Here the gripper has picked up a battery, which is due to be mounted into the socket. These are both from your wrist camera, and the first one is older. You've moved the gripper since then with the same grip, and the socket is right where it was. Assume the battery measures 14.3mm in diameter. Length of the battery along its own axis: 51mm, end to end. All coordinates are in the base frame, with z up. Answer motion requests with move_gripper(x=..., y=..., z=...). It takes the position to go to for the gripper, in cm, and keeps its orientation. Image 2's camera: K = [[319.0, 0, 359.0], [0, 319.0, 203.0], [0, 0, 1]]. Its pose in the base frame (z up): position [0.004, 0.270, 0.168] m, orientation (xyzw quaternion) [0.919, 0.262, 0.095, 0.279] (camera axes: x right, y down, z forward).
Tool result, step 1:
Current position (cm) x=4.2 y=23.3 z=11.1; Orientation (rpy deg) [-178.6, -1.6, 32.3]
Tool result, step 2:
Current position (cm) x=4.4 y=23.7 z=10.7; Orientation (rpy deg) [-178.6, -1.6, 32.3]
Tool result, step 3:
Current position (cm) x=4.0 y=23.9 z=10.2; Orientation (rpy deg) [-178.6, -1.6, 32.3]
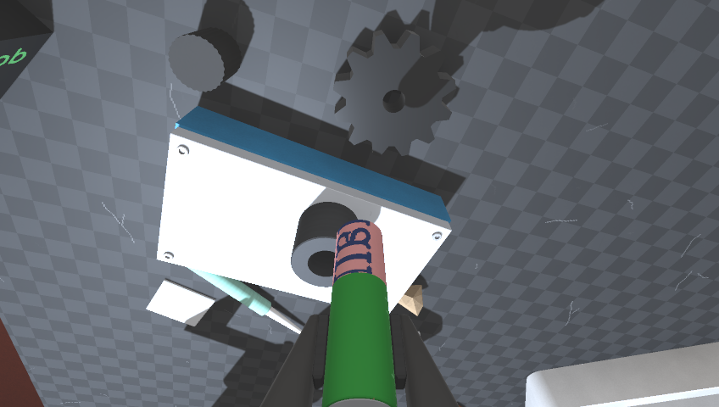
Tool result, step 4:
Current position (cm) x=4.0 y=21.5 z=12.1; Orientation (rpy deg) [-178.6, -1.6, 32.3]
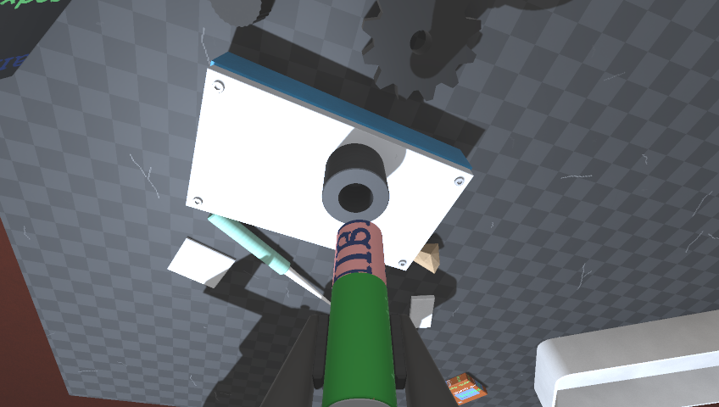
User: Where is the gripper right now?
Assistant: x=4.0 y=21.5 z=12.1
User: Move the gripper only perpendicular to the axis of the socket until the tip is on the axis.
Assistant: move_gripper(x=4.5, y=20.6, z=12.1)
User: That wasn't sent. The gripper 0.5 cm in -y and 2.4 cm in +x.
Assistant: move_gripper(x=6.4, y=21.0, z=12.1)
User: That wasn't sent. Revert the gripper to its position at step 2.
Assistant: move_gripper(x=4.4, y=23.7, z=10.7)
